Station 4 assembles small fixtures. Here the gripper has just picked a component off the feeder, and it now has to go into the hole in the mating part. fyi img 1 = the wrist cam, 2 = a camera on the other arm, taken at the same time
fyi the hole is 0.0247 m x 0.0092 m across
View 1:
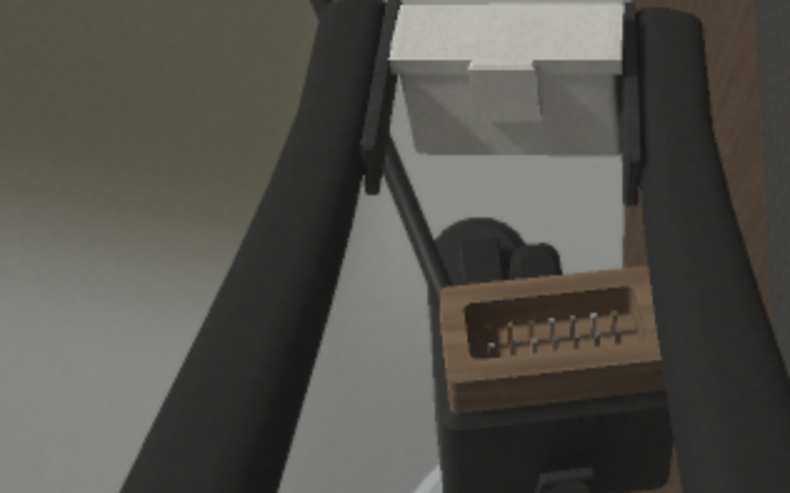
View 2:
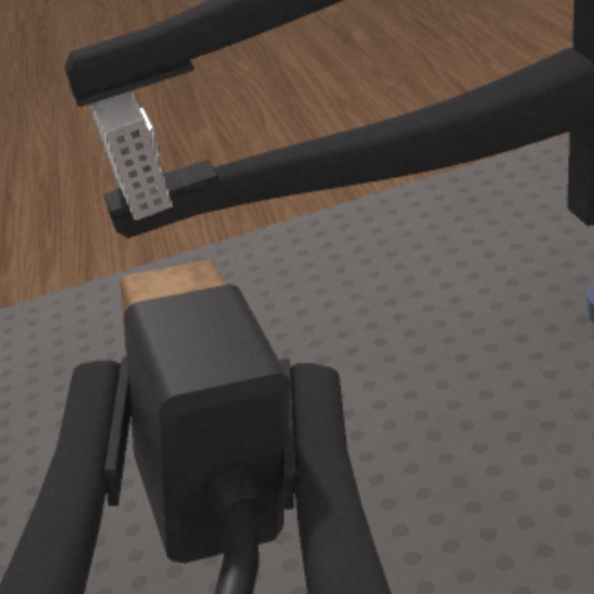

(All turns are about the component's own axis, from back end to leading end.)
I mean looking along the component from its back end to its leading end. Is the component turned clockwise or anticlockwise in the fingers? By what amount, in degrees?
3° clockwise
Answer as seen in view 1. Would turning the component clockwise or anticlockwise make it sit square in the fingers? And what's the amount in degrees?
3° anticlockwise
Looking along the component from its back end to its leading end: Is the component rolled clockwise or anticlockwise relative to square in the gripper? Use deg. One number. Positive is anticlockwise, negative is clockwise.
-3
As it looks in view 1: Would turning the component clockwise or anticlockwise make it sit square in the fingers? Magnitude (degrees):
3° anticlockwise
